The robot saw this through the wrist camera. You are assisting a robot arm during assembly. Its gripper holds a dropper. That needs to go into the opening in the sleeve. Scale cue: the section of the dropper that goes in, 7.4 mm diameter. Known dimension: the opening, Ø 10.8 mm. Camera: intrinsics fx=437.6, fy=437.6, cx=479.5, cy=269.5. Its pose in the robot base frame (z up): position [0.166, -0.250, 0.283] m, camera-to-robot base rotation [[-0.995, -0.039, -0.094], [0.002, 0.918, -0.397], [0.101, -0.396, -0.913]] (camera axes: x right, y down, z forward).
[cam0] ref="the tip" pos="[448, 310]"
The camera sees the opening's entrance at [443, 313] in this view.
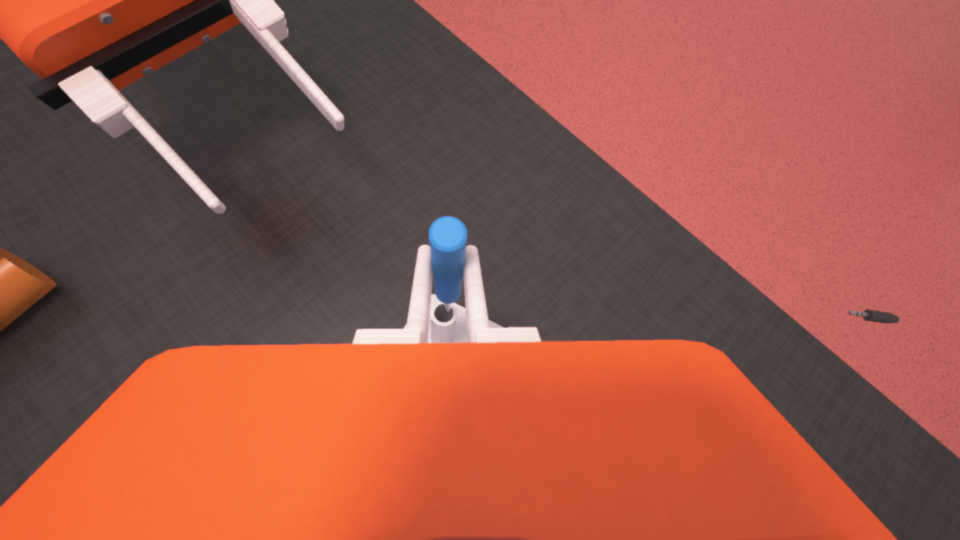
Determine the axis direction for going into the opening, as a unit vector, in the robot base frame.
[0.00, 0.00, -1.00]

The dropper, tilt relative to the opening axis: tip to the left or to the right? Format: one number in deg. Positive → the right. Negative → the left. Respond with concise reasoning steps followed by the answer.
Tip at [448, 310]
50 mm back along its center line: [448, 285]
If it were straight, that would be at [452, 274]
The difference has a component of 3.0 px to the left
At about 2.35 px/mm, that's 3.0 / 2.35 = 1.3 mm
Its top leans asin(1.3 / 50) = 1° that way, so its tip points to the right
Answer: +1

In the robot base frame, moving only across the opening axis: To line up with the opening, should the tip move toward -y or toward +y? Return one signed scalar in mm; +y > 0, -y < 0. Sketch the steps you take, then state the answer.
Move to the right ≈ -2.1 mm, along [-1.00, 0.06, 0.00]
Move further from the camera ≈ 0.5 mm, along [-0.06, -1.00, 0.00]
y: -2.1 × 0.06 + 0.5 × -1.0 = -0.6 mm
Answer: -0.6

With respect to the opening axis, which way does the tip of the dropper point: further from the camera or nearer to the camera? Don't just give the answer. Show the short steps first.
Tip at [448, 310]
50 mm back along its center line: [448, 285]
If it were straight, that would be at [452, 274]
The difference has a component of 11.3 px nearer to the camera
At about 2.18 px/mm, that's 11.3 / 2.18 = 5.2 mm
Its top leans asin(5.2 / 50) = 6° that way, so its tip points further from the camera
Answer: further

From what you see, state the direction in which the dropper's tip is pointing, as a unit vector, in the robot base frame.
[-0.03, -0.10, -0.99]

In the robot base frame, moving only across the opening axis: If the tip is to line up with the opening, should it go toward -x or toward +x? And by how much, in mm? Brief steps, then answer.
Move to the right ≈ -2.1 mm, along [-1.00, 0.06, 0.00]
Move further from the camera ≈ 0.5 mm, along [-0.06, -1.00, 0.00]
x: -2.1 × -1.0 + 0.5 × -0.06 = 2.1 mm
Answer: 2.1 mm +x

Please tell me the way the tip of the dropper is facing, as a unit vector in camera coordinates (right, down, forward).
[-0.07, 0.30, 0.95]

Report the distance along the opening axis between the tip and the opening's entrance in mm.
6.5 mm

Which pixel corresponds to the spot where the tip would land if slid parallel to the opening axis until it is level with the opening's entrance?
[447, 314]
